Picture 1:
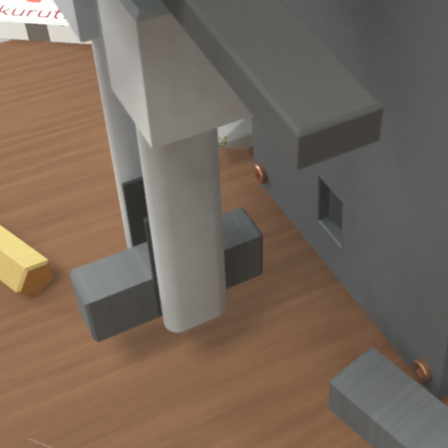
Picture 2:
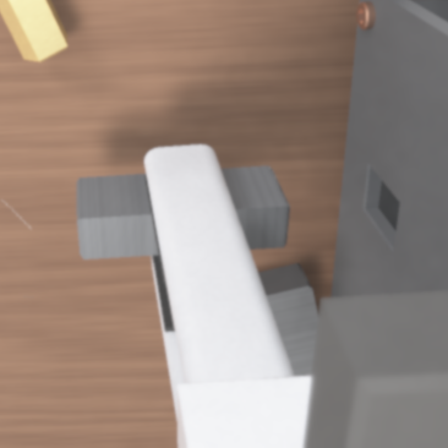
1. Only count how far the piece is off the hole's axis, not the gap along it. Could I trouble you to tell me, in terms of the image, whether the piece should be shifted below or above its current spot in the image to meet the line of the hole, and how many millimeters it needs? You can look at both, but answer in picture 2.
Below, 1.4 mm
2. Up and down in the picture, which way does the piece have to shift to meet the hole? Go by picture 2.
Down
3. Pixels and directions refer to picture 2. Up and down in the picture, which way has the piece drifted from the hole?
Up
